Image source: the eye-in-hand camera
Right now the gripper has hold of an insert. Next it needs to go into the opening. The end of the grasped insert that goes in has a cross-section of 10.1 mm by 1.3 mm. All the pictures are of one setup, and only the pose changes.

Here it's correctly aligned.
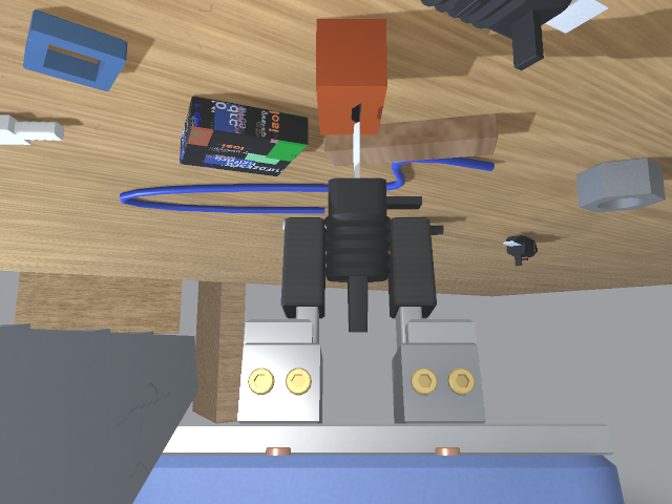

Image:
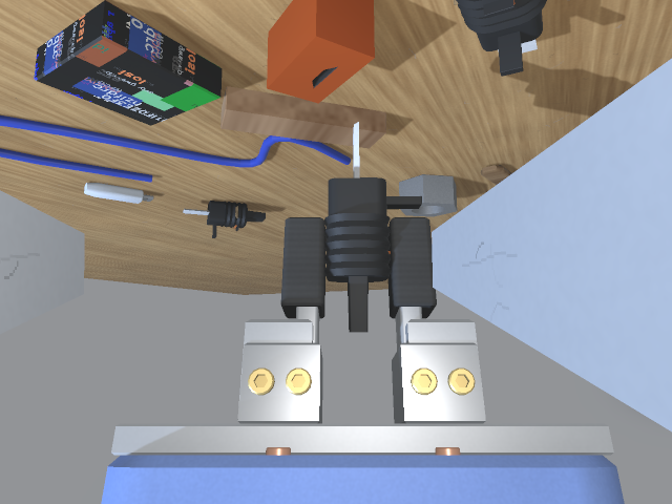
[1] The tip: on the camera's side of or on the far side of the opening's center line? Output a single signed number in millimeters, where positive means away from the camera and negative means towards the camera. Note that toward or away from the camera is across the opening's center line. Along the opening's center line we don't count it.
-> 0

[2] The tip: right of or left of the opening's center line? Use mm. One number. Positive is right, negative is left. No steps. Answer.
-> 9

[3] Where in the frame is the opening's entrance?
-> (321, 76)

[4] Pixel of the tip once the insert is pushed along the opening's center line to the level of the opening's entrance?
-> (355, 77)

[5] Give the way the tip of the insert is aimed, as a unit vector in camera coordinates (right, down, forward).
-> [0.00, -0.99, 0.17]

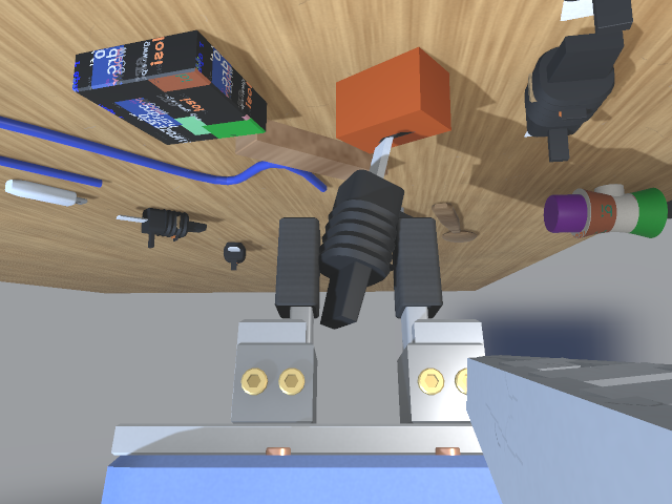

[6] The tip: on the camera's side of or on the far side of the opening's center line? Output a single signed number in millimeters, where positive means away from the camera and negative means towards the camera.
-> -6

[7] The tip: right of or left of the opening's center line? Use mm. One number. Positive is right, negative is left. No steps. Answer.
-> -3

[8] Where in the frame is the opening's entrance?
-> (394, 136)

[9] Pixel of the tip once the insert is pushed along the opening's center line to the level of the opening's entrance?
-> (382, 129)

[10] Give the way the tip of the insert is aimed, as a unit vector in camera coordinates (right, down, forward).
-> [0.24, -0.88, 0.42]

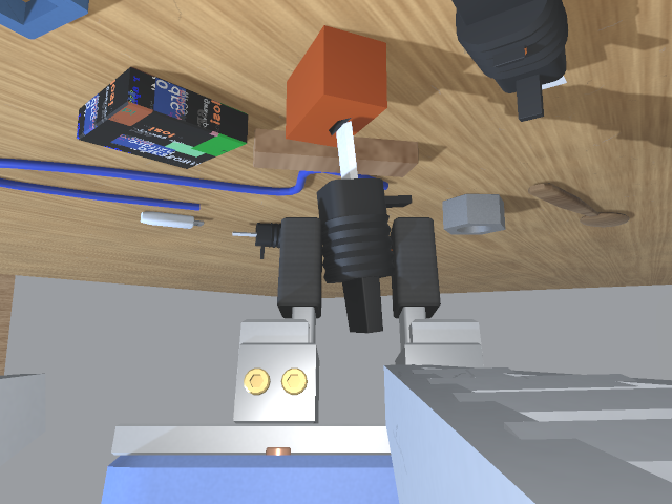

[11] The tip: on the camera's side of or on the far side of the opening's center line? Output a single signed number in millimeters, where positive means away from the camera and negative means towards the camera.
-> -3

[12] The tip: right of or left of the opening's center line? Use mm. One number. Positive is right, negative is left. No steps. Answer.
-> 1

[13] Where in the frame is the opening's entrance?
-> (337, 126)

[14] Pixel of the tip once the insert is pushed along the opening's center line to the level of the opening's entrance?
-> (342, 122)

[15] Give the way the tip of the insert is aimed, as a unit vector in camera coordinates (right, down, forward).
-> [-0.11, -0.99, 0.11]

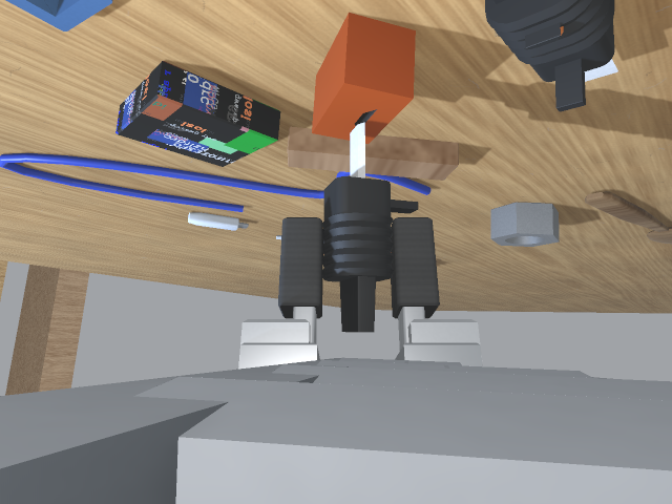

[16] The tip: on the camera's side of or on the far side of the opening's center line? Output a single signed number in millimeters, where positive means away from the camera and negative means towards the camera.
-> 5

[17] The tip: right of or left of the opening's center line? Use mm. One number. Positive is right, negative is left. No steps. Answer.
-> -2

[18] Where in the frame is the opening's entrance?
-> (363, 119)

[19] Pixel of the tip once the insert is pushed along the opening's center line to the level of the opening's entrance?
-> (356, 126)

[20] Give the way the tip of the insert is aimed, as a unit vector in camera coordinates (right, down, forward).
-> [0.00, -0.99, 0.16]

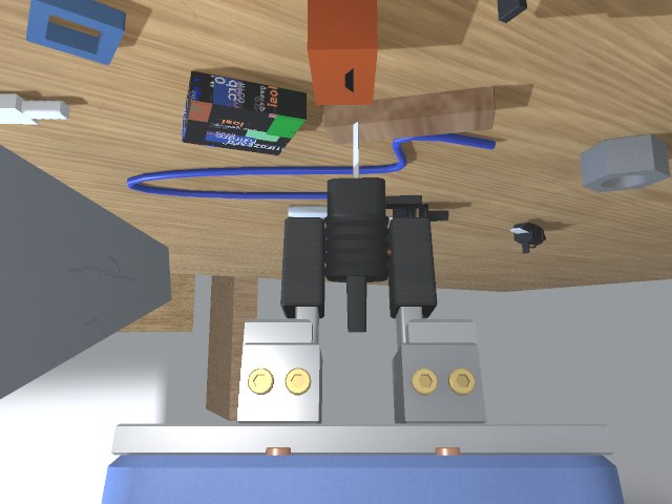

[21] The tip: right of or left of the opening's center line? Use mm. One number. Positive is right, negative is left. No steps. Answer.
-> 2

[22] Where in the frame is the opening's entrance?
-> (349, 81)

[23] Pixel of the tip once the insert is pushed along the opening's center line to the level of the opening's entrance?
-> (355, 81)

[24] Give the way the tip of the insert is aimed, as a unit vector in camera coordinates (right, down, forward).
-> [0.00, -0.99, 0.16]

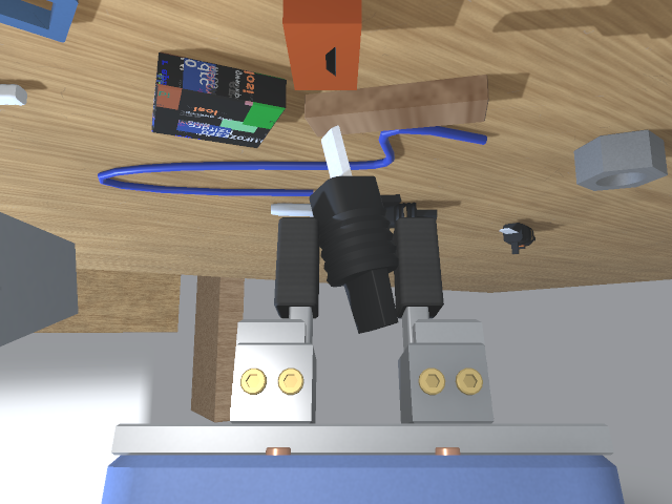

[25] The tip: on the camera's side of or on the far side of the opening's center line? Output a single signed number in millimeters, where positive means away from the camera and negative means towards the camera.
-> 14

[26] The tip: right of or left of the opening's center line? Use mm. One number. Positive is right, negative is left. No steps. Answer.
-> -1

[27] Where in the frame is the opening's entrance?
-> (330, 62)

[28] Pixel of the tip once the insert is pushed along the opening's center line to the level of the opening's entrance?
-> (328, 90)

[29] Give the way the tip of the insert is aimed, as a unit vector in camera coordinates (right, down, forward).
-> [-0.23, -0.95, 0.22]

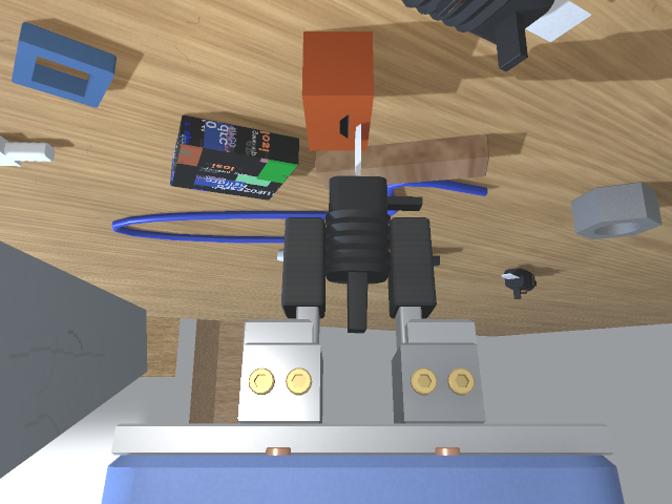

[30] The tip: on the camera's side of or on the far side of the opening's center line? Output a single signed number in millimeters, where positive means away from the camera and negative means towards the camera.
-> 3

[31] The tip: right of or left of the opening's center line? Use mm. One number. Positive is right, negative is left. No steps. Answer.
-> 4

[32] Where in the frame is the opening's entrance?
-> (344, 127)

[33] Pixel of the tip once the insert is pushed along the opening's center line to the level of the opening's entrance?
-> (357, 132)

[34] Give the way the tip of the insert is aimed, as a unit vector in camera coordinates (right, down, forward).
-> [0.02, -0.97, 0.25]
